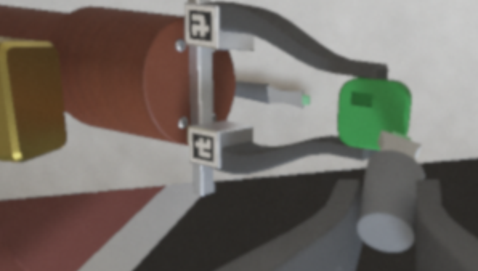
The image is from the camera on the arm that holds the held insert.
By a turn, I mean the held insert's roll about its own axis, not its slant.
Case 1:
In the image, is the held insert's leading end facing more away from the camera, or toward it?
away
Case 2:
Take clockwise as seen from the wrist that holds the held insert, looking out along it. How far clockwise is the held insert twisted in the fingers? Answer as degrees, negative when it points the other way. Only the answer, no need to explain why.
20
